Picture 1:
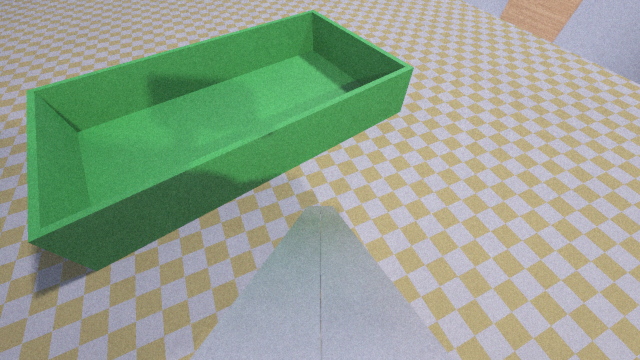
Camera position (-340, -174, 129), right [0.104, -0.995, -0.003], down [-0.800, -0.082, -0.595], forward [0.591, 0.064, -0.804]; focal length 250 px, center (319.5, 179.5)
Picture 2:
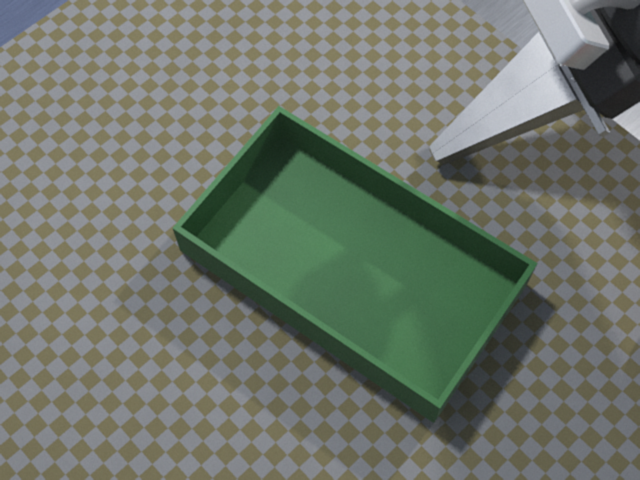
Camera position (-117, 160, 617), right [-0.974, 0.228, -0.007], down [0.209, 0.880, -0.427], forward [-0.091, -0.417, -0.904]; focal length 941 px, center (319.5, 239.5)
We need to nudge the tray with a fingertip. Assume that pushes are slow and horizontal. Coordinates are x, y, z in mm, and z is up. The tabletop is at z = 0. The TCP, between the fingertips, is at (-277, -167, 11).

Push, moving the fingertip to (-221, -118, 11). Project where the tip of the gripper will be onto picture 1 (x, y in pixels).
(256, 136)

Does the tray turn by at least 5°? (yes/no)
no
